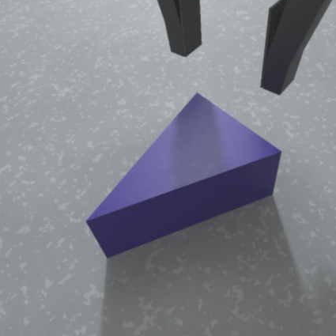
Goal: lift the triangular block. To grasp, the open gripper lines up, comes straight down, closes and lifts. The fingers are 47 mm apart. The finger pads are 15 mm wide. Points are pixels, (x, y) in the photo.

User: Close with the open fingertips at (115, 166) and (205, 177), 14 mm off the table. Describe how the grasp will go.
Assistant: A finger hits the triangular block on the way in.
